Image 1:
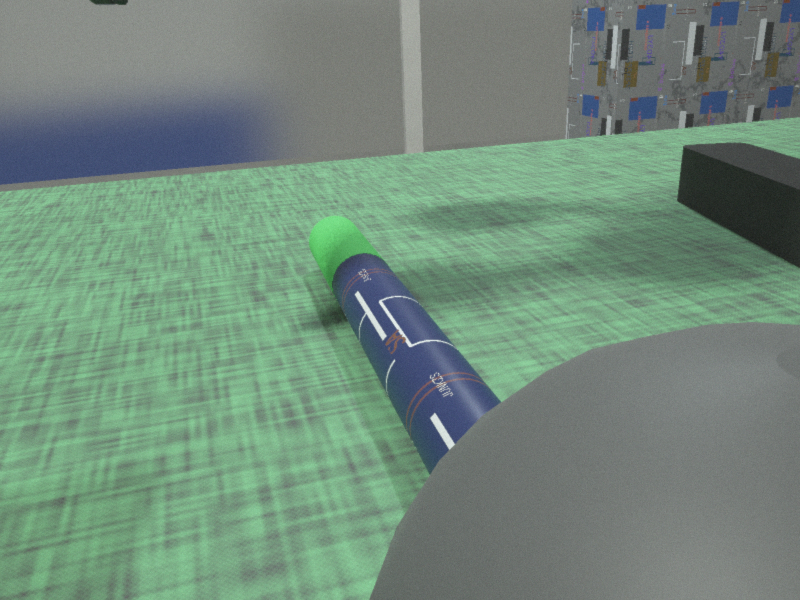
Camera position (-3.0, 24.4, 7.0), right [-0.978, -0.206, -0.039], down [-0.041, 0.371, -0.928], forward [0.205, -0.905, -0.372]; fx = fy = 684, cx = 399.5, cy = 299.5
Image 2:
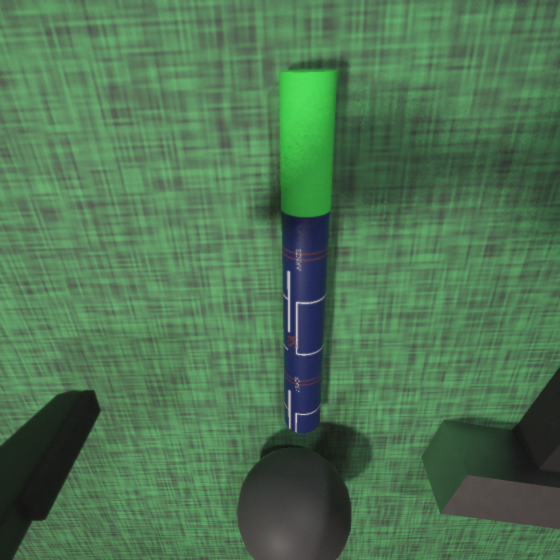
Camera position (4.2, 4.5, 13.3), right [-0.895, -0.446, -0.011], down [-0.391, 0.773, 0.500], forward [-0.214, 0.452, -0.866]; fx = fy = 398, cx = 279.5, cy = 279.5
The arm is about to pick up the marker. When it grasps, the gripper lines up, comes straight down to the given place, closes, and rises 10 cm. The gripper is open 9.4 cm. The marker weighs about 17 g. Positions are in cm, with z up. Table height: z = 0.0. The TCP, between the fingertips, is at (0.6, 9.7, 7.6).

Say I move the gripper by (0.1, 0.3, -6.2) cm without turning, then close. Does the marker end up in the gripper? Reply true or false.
false

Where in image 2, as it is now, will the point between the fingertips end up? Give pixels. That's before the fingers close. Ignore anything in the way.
(305, 267)

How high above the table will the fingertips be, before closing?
1.4 cm
